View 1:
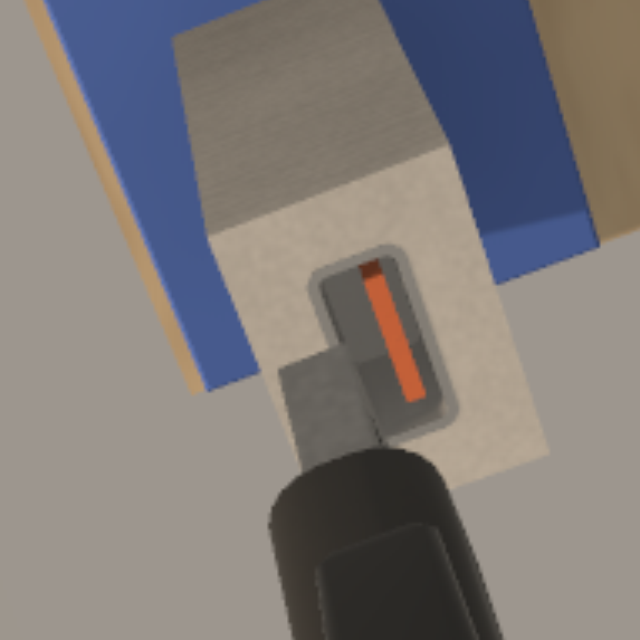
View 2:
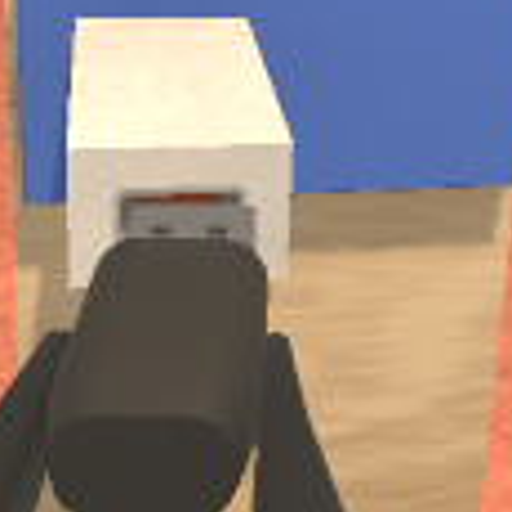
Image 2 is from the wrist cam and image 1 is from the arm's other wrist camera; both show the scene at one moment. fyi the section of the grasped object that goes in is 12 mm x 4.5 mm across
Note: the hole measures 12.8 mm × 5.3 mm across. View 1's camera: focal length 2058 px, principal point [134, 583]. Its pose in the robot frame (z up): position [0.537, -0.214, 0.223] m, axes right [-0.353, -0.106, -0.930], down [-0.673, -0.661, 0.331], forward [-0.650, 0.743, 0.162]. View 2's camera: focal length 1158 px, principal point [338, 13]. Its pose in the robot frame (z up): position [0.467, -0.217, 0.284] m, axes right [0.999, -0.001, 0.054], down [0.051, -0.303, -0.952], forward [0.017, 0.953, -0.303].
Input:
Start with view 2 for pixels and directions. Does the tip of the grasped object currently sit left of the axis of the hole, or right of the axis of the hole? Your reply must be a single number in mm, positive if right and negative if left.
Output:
1
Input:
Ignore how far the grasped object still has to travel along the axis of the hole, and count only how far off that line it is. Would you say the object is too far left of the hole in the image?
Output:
No
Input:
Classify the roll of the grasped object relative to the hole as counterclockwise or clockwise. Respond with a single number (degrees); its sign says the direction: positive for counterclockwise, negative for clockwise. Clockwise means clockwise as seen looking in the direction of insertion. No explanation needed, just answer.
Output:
2
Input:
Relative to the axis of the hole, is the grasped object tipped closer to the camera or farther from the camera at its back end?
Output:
Closer
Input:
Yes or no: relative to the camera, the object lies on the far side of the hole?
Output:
No
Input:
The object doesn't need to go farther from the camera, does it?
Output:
Yes, it does.
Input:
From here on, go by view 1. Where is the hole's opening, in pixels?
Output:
[384, 349]
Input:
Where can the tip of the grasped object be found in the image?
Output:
[341, 425]
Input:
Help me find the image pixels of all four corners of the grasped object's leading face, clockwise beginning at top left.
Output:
[275, 366], [344, 340], [403, 480], [337, 504]
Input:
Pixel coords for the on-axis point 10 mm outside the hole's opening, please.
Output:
[407, 417]
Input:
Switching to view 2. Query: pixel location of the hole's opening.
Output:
[180, 215]
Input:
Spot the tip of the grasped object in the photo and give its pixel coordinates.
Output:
[195, 224]
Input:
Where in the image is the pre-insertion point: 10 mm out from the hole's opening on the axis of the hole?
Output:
[187, 263]
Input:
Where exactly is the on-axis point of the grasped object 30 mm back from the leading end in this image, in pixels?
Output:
[155, 412]
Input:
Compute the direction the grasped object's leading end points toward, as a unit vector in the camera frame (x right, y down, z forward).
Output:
[-0.02, -0.29, 0.96]
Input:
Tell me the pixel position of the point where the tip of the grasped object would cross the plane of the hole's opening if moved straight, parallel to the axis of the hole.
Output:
[188, 181]
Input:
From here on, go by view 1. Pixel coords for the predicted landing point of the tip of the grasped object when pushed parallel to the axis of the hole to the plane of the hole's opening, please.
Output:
[323, 360]
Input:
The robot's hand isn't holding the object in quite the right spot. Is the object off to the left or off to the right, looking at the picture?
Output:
It's off to the left.
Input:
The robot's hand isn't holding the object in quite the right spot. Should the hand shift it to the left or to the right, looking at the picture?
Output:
It should shift it to the right.
